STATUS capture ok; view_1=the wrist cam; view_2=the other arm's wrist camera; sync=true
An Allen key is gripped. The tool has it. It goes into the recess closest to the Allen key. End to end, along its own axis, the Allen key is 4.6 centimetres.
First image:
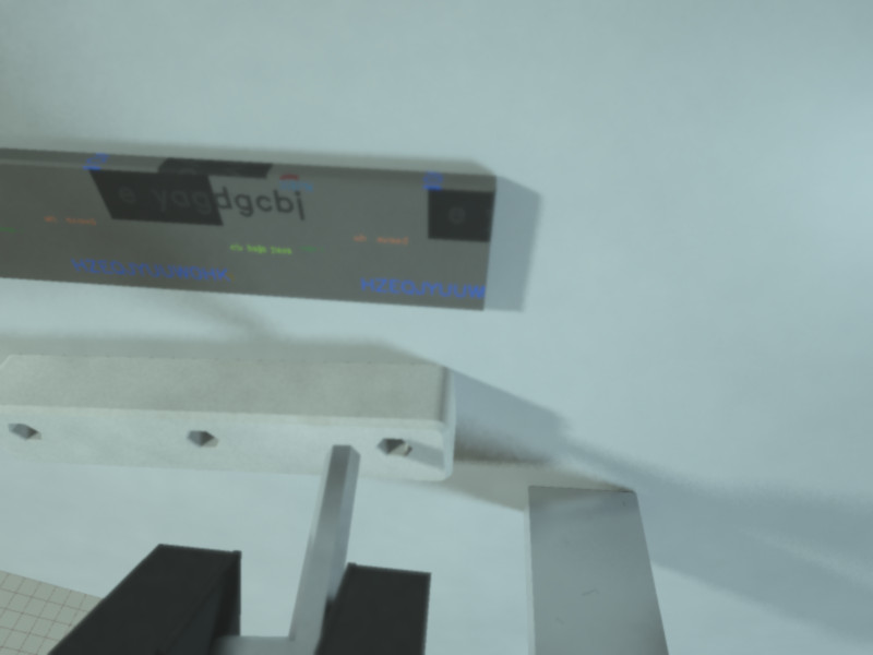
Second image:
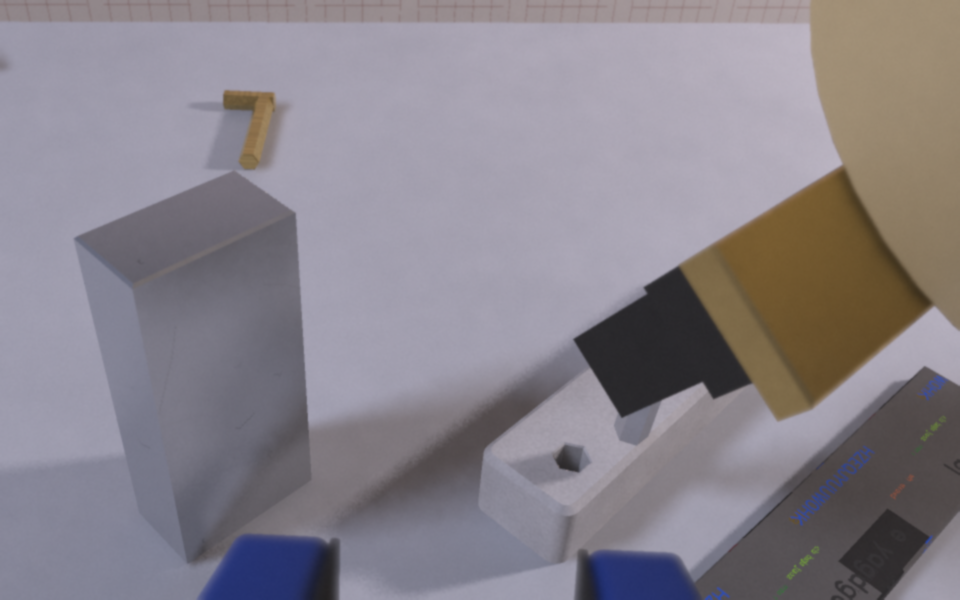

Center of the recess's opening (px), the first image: (393, 447)
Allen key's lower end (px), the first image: (343, 453)
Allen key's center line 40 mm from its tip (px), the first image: (309, 646)
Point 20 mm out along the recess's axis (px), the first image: (380, 527)
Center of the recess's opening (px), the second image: (571, 457)
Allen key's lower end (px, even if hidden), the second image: (630, 432)
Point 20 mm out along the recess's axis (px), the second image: (584, 394)
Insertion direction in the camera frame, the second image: [-0.07, 0.77, 0.64]
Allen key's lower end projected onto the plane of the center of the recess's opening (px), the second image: (625, 453)
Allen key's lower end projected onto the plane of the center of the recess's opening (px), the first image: (349, 427)

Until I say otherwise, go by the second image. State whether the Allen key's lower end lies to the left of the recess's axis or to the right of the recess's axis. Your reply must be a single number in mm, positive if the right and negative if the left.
11.4

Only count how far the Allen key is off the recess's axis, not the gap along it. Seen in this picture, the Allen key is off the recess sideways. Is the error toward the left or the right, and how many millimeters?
Toward the right, 11.4 mm

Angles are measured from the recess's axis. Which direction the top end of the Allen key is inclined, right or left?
It is inclined to the right.

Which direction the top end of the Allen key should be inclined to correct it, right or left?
It should be inclined to the left.

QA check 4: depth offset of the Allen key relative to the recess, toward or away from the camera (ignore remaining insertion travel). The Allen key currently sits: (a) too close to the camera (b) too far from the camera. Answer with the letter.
b

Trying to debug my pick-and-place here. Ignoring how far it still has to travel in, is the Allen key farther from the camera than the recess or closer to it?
Farther

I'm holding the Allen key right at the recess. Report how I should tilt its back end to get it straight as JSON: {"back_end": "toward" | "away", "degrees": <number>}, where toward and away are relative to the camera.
{"back_end": "away", "degrees": 7}

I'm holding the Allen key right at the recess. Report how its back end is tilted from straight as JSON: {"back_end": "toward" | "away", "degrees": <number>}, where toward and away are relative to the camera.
{"back_end": "toward", "degrees": 7}
